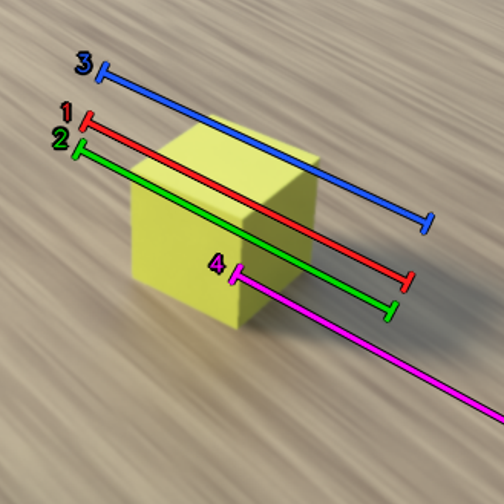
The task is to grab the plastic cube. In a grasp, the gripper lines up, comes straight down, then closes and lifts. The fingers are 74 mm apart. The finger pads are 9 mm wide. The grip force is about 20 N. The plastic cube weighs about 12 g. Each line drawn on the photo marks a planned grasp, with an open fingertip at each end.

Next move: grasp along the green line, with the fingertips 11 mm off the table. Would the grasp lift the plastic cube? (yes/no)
yes
